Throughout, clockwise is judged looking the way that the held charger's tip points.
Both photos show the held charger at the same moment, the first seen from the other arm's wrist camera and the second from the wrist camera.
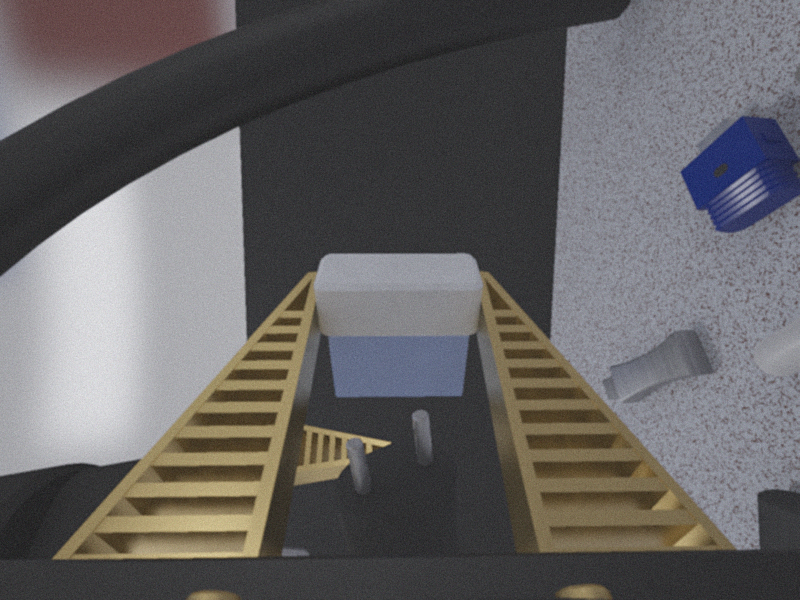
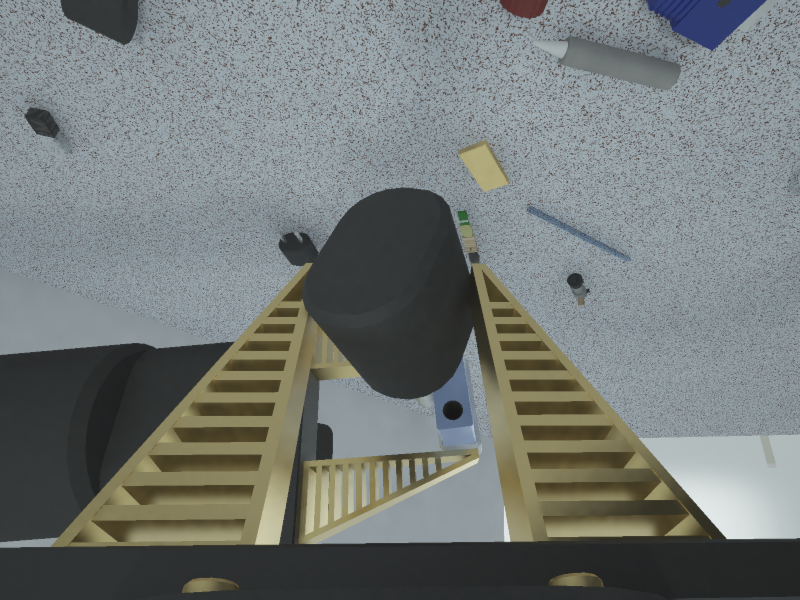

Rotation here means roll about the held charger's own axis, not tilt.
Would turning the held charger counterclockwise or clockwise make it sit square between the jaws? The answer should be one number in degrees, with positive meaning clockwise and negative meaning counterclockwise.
-24
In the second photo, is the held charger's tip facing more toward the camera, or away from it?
away
